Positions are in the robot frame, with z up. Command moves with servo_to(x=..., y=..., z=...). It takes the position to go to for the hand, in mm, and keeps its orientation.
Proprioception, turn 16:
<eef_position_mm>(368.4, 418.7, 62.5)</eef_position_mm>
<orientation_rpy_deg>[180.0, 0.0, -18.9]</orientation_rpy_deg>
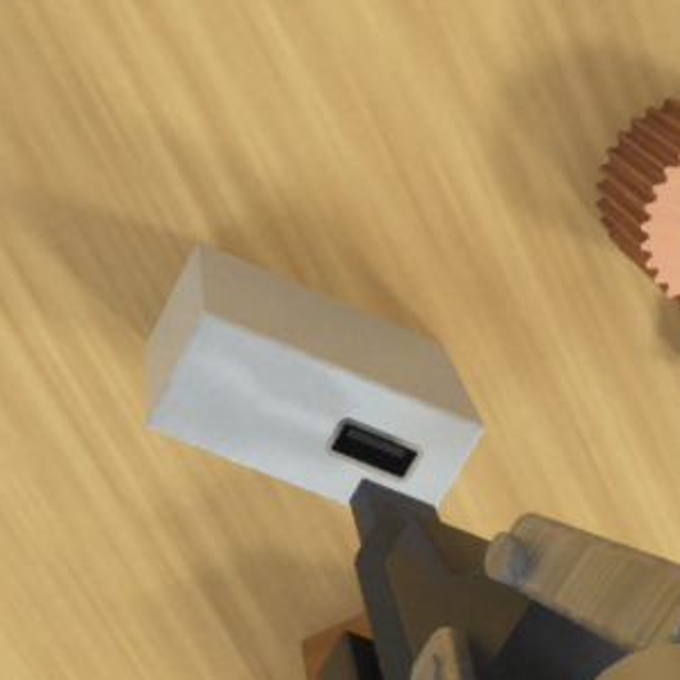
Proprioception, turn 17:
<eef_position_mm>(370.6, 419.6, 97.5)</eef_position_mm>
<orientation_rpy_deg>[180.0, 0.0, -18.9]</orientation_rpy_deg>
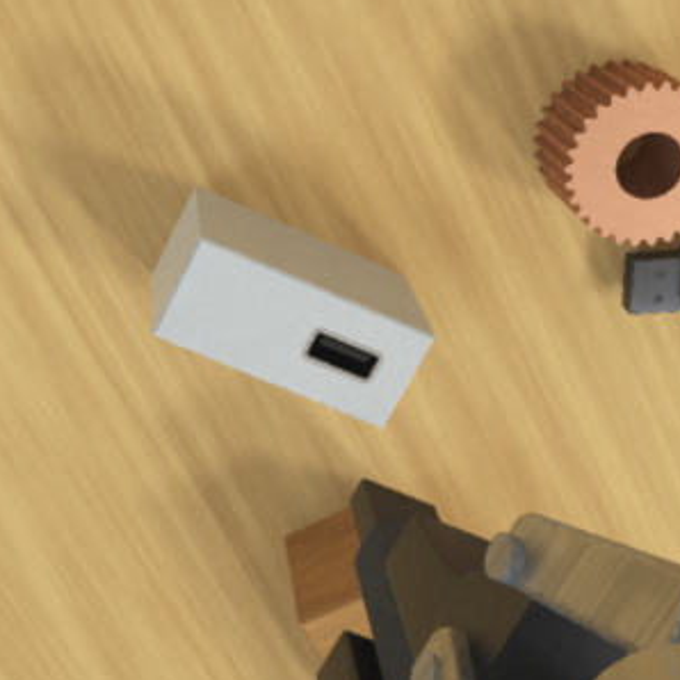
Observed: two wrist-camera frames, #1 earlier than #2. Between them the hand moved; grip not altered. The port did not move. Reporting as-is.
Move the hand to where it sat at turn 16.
servo_to(x=368.4, y=418.7, z=62.5)
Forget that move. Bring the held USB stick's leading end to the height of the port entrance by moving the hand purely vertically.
servo_to(x=370.6, y=419.6, z=52.6)
